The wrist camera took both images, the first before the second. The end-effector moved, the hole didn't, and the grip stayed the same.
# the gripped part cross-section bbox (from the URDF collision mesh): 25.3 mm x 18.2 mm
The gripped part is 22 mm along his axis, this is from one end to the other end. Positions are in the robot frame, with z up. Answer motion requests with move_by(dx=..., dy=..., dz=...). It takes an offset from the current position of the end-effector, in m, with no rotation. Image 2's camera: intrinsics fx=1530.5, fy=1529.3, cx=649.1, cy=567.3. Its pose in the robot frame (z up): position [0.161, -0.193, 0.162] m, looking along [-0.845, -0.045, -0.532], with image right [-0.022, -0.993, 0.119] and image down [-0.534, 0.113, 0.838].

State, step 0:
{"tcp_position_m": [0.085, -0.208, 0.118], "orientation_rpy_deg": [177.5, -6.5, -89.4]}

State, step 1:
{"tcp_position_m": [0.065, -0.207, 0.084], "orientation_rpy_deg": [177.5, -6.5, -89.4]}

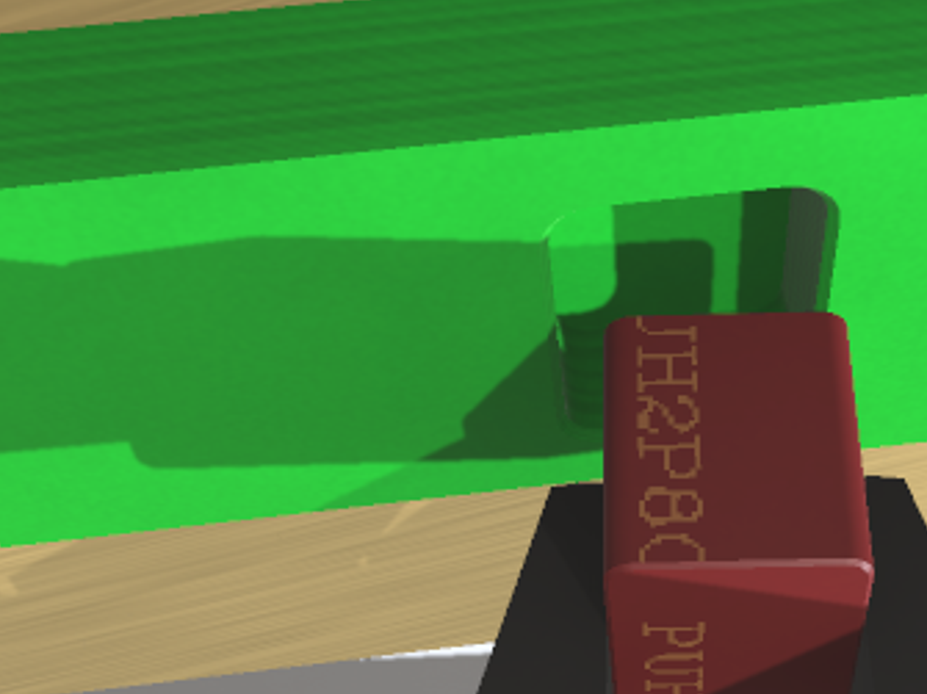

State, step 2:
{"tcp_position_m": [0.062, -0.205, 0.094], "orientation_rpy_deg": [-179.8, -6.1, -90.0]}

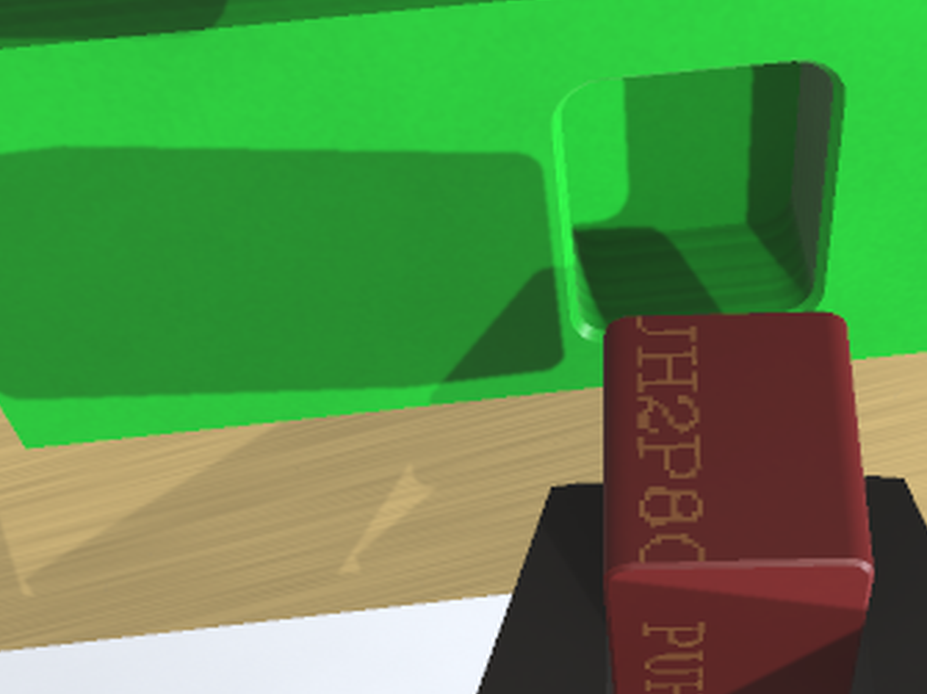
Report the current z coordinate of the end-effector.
0.094
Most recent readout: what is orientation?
[-179.8, -6.1, -90.0]
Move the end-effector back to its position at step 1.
move_by(dx=0.003, dy=-0.002, dz=-0.010)
